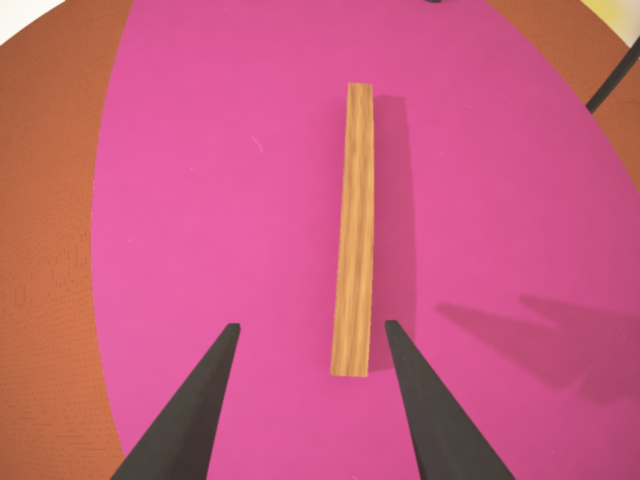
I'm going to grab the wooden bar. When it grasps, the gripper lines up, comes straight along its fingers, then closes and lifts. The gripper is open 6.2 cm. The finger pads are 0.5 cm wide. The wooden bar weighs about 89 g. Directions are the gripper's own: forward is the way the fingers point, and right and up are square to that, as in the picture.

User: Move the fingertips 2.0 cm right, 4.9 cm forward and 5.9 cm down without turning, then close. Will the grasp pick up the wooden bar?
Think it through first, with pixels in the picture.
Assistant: Open fingertips: (298, 355) and (391, 351)
Their height above the table: 1.4 cm
Way in: clear.
The fingers overlap it by 2.0 cm from their tips.
Width at the pads: 2.2 cm
Once gripped, the pads press on it head-on.
Weight: about 89 g
Center of mass: (356, 205)
The pads can hold that.
Answer: Yes
